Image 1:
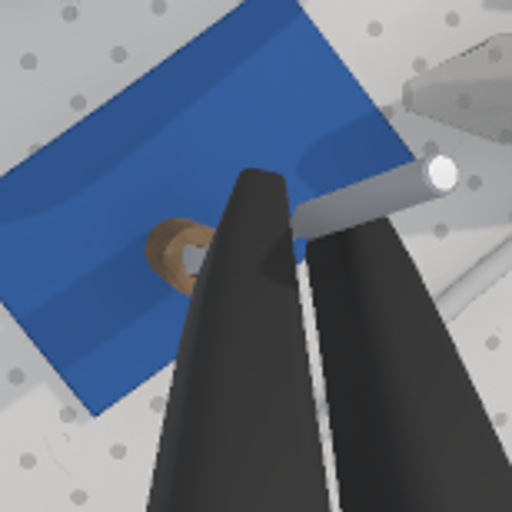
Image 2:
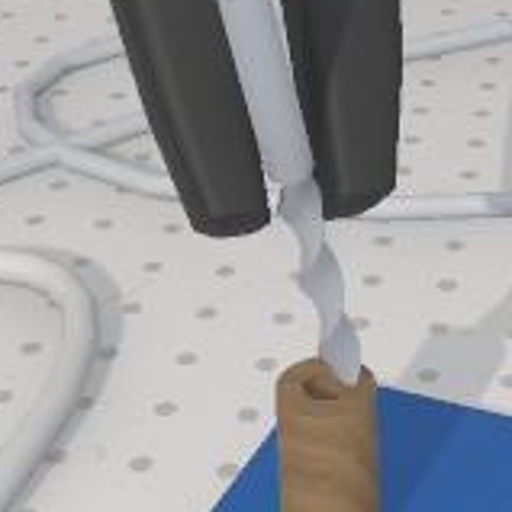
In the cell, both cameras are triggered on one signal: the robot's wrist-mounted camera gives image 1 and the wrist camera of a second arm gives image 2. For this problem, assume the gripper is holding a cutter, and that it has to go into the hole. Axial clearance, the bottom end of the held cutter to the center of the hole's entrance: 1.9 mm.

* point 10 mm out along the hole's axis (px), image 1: [211, 268]
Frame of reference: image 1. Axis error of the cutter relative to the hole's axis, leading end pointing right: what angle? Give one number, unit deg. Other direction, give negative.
-16.0
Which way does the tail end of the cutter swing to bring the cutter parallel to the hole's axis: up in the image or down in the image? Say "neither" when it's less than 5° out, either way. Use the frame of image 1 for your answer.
down
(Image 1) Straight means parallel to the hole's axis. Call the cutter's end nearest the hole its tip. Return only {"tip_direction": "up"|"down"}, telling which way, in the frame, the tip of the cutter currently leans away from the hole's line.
{"tip_direction": "down"}
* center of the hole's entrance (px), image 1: [200, 261]
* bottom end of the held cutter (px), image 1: [189, 259]
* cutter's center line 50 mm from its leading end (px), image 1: [353, 205]
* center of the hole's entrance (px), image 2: [325, 386]
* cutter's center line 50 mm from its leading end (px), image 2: [270, 95]
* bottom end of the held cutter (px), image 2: [344, 370]
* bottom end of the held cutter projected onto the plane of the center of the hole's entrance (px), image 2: [344, 383]
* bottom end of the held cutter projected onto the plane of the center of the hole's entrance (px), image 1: [187, 258]
